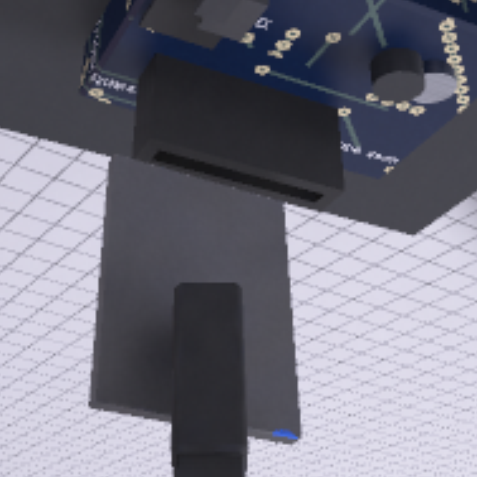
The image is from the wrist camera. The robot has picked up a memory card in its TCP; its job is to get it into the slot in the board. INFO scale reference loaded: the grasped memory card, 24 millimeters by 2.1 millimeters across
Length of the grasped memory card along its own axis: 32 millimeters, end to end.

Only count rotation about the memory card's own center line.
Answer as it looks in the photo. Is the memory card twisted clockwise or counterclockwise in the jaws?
Clockwise

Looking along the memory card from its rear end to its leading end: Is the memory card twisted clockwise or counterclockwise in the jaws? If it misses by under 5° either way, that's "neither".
Clockwise

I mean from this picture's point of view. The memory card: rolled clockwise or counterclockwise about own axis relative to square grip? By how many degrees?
26° clockwise
